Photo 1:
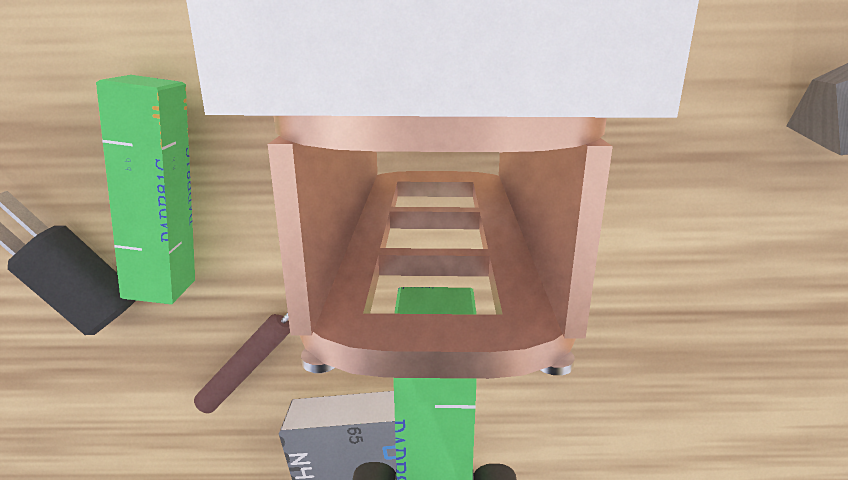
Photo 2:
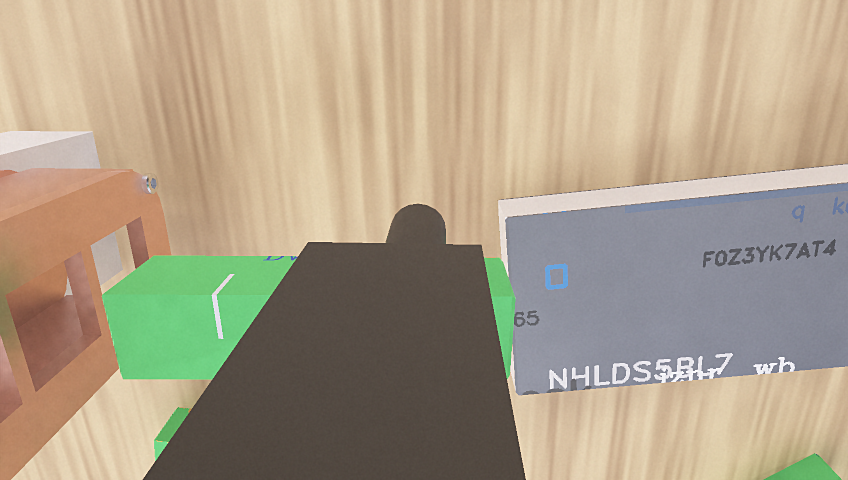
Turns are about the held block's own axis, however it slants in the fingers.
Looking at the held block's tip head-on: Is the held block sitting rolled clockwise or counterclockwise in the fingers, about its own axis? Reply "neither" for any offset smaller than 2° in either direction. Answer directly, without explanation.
neither
